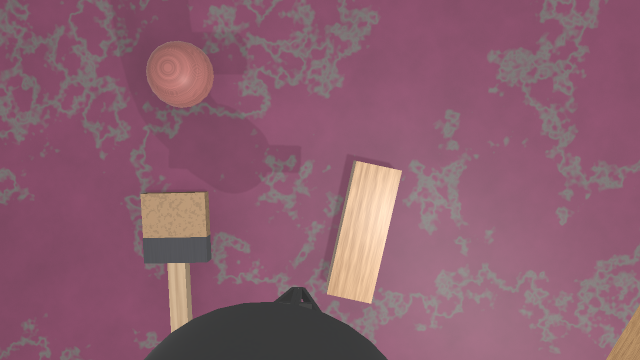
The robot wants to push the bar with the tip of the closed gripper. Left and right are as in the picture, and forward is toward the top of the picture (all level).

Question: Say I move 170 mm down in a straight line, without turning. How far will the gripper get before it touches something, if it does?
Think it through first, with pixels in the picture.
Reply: Path of the gripper's tip: (298, 291) to (312, 221)
Height above the table: 204 mm to 34 mm
Nothing is in the way.
Answer: All the way
